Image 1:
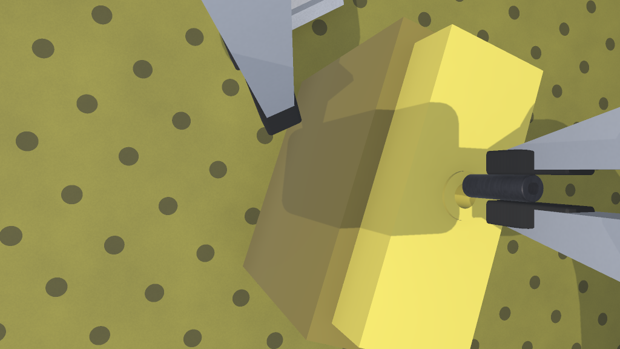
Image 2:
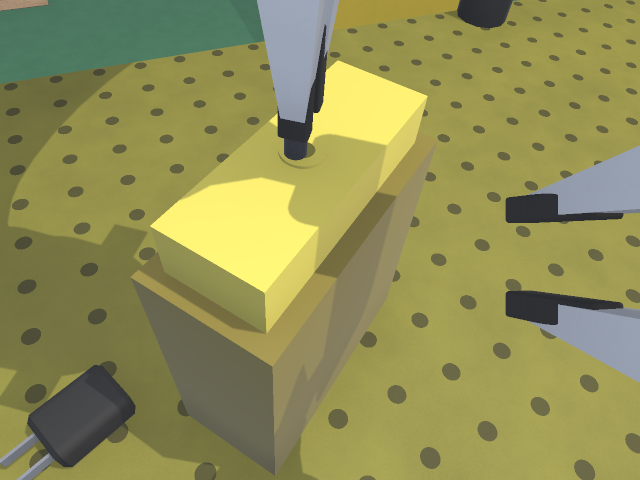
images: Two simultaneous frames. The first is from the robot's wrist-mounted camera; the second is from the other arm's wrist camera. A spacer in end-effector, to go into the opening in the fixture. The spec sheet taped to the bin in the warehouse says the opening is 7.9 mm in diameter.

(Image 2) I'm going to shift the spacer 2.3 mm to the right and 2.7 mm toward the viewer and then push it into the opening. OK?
Not yet. That move goes the wrong way. Shift the spacer 2.3 mm to the right and 2.7 mm away from the viewer. Then slide it straight in.
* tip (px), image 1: (471, 185)
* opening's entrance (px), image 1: (465, 195)
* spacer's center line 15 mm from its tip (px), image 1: (507, 187)
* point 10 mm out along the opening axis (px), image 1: (487, 197)
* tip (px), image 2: (295, 152)
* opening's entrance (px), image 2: (302, 149)
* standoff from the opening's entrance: 1.1 mm
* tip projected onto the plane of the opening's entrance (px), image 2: (295, 154)
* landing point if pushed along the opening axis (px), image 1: (469, 185)
